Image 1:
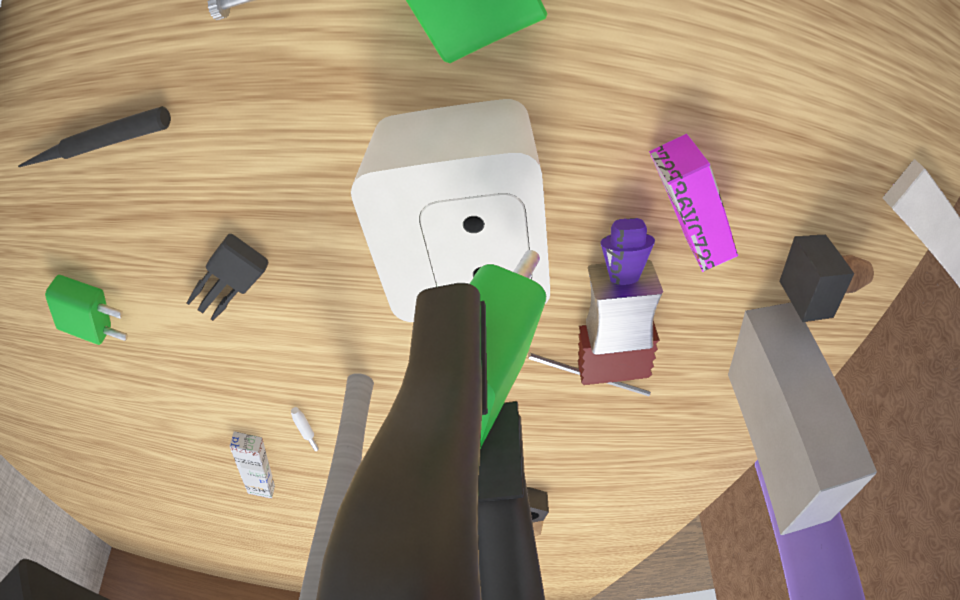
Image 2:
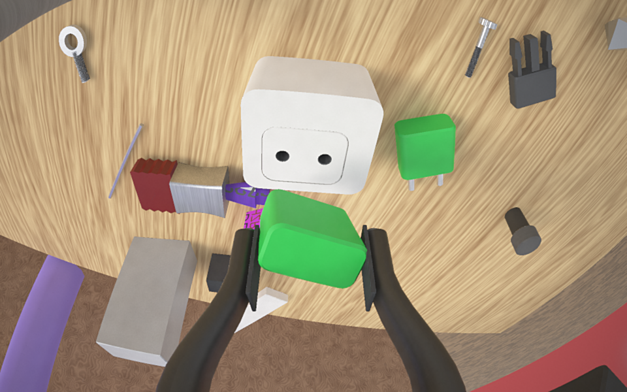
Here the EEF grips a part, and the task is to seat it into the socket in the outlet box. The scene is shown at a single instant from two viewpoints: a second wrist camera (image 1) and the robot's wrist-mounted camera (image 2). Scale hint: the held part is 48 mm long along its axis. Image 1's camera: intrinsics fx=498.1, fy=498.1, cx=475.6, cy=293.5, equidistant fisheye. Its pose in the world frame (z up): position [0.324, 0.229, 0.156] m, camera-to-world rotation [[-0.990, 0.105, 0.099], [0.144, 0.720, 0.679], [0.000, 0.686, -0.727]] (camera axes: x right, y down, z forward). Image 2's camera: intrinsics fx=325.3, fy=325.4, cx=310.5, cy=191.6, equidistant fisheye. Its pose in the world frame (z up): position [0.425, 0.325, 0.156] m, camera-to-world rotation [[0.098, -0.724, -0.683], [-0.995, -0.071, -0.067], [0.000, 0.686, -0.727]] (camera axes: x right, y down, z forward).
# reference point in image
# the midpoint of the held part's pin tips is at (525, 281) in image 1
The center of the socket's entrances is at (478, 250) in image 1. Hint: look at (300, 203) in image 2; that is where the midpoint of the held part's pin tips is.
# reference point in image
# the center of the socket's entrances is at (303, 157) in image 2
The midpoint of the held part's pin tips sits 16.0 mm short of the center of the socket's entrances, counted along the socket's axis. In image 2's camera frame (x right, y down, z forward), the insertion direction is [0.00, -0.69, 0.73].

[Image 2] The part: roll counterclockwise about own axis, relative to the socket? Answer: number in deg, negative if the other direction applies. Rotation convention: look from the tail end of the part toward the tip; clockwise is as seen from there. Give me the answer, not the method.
-17
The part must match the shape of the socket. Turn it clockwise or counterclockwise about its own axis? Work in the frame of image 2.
Counterclockwise
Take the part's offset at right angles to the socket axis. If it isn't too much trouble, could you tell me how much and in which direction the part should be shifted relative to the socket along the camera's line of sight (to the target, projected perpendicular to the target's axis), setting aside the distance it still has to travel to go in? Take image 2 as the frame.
13 mm toward the camera
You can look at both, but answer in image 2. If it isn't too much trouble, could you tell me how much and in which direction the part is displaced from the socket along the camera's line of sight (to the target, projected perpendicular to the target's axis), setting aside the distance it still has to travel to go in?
13 mm away from the camera
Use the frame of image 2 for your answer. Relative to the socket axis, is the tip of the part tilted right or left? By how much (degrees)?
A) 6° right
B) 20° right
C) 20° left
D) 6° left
D
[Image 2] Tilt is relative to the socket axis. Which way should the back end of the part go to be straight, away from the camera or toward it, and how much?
Away from the camera, 24 degrees.
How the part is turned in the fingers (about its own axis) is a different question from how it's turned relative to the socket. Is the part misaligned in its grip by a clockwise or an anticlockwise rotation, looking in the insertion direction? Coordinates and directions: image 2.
Clockwise
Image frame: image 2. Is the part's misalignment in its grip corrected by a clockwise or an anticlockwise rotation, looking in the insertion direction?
Anticlockwise
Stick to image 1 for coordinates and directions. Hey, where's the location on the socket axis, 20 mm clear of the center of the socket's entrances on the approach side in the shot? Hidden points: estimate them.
(478, 297)
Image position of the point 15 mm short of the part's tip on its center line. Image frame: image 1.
(504, 317)
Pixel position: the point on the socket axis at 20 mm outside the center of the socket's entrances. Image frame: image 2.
(302, 188)
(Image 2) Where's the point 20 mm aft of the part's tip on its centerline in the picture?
(305, 222)
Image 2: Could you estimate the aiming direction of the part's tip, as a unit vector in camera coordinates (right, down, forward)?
[-0.12, -0.34, 0.93]
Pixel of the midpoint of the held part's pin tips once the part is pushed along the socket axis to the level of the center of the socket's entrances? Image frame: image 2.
(301, 179)
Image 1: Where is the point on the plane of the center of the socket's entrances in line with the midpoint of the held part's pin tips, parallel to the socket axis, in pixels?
(521, 245)
